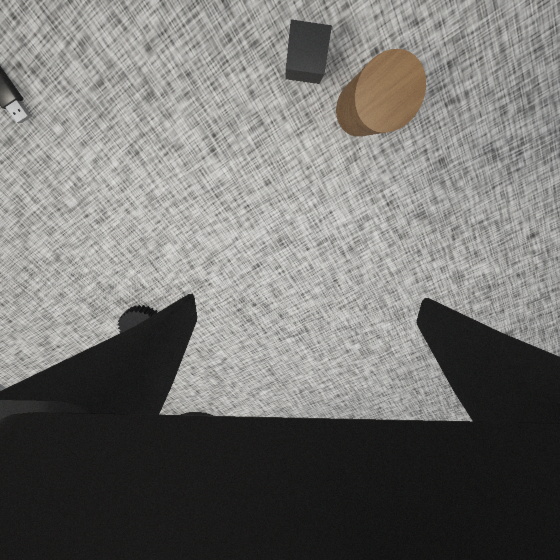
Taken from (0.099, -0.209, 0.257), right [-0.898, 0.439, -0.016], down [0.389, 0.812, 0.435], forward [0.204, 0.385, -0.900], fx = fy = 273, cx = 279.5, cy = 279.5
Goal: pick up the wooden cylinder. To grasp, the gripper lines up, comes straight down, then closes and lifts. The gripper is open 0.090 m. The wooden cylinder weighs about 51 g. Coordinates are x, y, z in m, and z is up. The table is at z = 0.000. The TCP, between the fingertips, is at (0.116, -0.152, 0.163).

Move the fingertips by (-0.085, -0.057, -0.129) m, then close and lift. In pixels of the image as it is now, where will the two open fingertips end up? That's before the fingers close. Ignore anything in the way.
(308, 98) and (439, 99)

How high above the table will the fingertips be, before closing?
0.034 m

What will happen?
It's held firmly, and lifts cleanly.

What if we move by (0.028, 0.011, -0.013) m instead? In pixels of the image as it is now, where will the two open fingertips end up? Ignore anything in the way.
(168, 332) and (354, 335)

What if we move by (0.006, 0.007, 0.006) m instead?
(188, 333) and (414, 337)

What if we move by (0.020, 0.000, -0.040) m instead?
(186, 281) and (350, 284)

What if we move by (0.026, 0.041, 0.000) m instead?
(198, 392) and (385, 396)

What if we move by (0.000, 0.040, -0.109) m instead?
(262, 275) and (372, 276)

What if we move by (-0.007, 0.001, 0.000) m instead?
(212, 301) and (438, 305)
